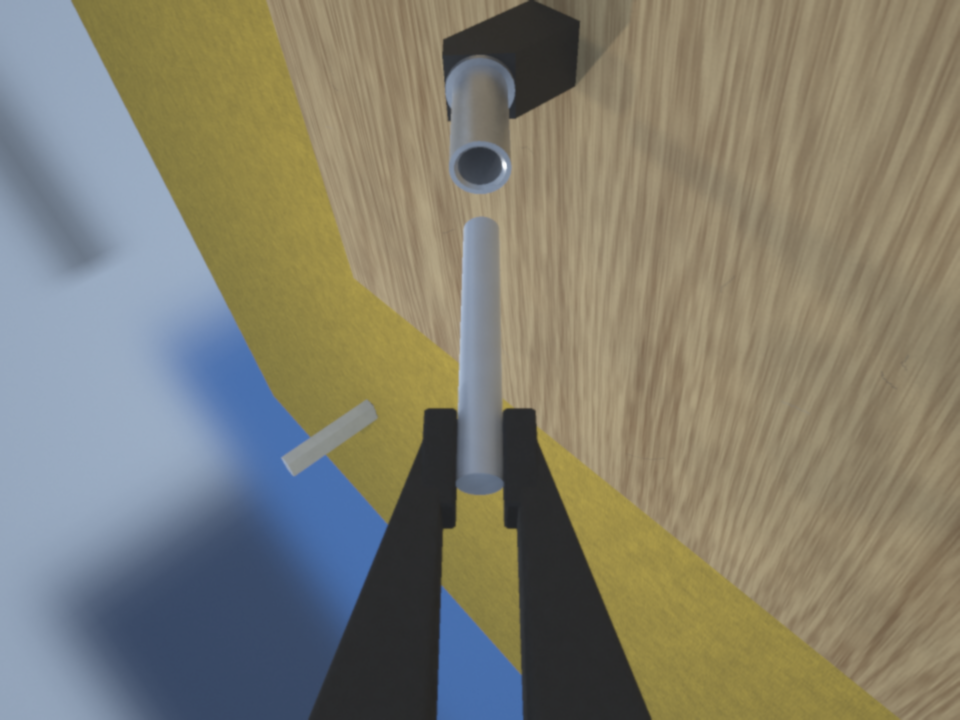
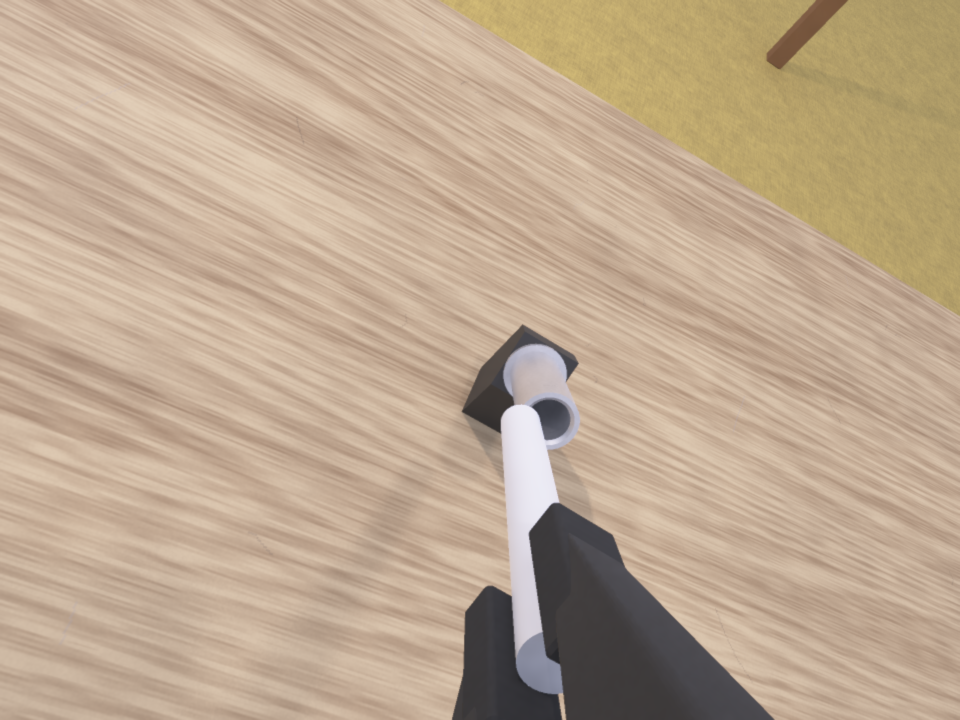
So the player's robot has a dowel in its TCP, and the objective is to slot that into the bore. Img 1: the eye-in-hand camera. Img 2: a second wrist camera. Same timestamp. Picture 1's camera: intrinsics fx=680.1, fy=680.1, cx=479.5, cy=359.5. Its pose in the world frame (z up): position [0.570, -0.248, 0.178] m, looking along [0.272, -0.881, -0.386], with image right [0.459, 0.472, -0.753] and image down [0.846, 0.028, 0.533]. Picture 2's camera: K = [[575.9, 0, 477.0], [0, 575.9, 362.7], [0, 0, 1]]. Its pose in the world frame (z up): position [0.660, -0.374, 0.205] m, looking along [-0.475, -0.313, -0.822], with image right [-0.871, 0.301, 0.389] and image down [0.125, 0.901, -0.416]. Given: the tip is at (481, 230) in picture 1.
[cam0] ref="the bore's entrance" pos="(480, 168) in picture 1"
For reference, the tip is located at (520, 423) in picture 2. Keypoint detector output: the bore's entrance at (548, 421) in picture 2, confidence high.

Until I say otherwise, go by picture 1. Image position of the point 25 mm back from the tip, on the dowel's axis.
(481, 304)
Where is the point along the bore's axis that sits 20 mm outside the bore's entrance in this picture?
(480, 220)
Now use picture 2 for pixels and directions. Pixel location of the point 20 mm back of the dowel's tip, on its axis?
(526, 461)
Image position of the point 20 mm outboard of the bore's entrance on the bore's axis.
(559, 457)
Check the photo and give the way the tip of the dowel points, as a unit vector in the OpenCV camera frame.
[0.01, -0.29, 0.96]
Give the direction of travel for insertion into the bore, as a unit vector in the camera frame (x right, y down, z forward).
[0.00, -0.30, 0.95]
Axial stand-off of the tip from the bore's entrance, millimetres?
12.4 mm
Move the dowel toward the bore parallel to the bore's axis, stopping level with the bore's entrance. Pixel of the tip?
(516, 403)
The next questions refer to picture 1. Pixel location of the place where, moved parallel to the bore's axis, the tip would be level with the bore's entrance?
(481, 199)
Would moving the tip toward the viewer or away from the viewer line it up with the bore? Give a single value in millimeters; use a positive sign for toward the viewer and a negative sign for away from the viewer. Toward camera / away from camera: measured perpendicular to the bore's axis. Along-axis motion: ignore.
9.6
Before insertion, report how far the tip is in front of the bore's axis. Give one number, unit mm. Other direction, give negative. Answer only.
-9.6
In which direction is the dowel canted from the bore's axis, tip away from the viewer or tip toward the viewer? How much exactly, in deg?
1° toward
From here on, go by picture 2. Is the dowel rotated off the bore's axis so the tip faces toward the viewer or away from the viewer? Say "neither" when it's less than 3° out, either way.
neither
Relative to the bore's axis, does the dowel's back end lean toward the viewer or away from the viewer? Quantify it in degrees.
1° toward
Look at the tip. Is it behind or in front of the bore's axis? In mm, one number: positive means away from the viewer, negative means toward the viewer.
-6.9
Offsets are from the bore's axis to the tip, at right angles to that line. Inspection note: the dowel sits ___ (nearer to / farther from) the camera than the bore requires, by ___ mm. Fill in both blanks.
Nearer to, 6.9 mm
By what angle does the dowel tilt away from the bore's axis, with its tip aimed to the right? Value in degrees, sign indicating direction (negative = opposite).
1
